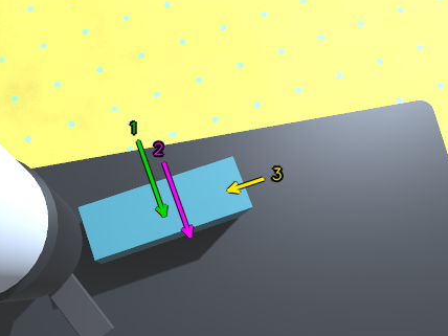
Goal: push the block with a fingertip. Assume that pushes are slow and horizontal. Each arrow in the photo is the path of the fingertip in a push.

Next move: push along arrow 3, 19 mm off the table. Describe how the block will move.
It slides along with almost no turn.
